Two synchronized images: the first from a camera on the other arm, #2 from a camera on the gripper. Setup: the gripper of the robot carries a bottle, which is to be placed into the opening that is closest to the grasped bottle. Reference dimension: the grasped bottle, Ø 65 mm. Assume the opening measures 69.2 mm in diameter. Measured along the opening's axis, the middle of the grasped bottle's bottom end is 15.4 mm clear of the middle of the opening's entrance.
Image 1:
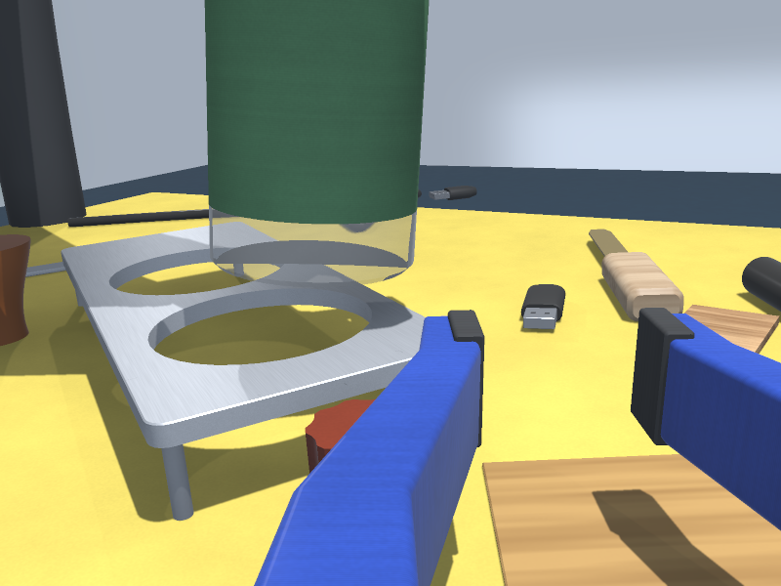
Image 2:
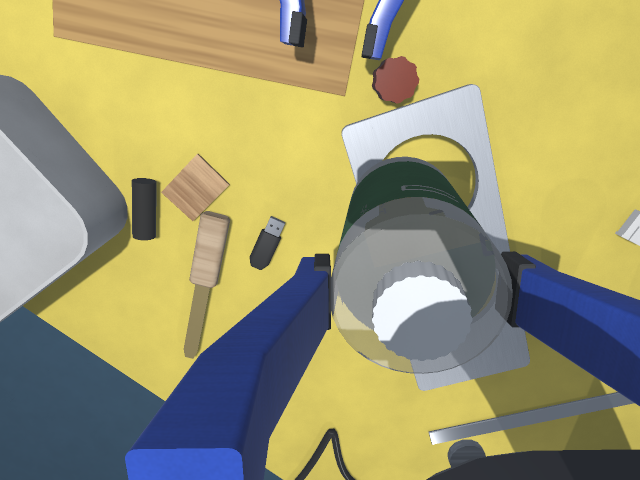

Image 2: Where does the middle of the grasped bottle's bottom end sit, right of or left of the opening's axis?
left
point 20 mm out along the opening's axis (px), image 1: (254,259)
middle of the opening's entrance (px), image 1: (262,321)
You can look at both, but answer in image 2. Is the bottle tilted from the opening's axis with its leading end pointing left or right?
right
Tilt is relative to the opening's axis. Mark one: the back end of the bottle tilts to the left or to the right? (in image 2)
left
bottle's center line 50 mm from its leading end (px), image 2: (405,233)
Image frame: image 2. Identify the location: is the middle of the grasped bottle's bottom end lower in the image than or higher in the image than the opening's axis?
lower
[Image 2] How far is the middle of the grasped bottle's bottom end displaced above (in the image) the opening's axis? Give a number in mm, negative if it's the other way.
-9.2
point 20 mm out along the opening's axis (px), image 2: (432,195)
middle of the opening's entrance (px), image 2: (425,187)
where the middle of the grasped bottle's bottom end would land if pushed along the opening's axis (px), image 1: (317,306)
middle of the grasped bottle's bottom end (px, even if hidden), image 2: (401,207)
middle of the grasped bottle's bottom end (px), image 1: (313,261)
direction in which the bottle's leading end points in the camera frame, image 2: [0.13, -0.35, 0.93]
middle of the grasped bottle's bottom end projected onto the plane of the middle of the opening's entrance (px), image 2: (397,200)
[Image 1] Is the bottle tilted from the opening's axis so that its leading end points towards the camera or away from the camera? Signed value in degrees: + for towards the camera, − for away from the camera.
-0.1
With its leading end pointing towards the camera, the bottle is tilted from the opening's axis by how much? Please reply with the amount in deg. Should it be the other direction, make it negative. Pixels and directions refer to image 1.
-0.1
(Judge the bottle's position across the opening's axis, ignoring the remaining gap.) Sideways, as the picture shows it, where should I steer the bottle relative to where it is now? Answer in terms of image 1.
Further left
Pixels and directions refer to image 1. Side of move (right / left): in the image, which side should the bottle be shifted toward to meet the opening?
Left
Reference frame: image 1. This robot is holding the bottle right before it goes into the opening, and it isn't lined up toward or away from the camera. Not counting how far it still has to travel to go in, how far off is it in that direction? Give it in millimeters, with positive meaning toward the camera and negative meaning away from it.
-9.4 mm
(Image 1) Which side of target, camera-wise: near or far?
Far.
